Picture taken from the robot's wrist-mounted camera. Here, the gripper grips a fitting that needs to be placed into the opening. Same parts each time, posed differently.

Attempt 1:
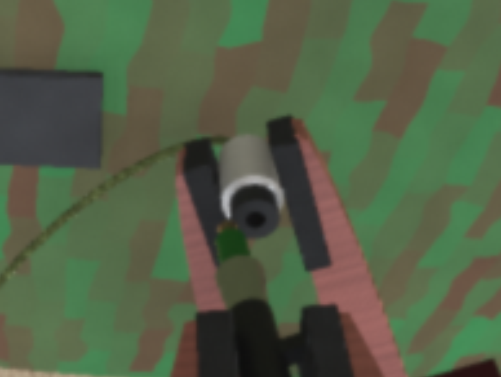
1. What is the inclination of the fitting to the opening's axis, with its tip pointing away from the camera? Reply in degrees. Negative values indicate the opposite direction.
0
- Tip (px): x=227, y=227

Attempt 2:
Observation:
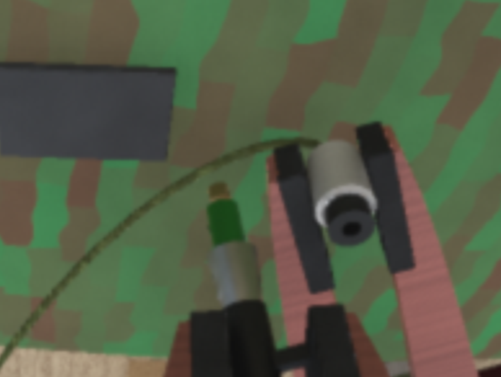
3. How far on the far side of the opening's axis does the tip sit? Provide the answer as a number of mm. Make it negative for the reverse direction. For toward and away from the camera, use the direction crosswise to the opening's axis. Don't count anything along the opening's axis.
-20
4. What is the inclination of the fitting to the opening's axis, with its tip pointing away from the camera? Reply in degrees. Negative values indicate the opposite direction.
-19
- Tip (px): x=217, y=187
